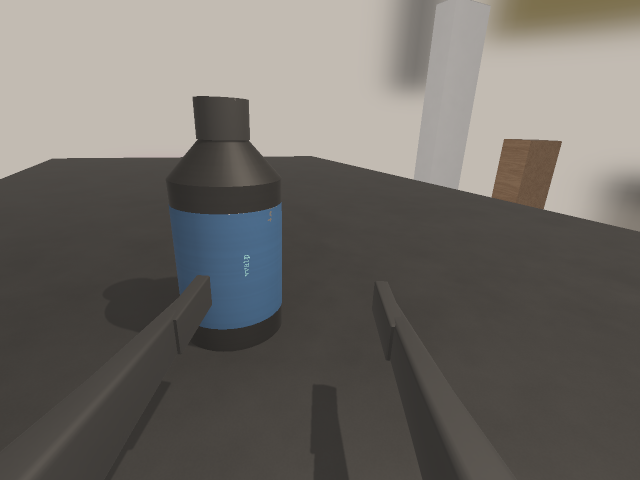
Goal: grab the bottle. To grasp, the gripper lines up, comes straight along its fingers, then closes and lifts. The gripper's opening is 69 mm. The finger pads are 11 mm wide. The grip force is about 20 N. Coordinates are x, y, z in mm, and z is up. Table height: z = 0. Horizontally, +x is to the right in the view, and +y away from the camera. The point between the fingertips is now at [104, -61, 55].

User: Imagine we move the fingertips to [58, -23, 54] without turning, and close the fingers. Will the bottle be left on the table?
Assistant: Yes
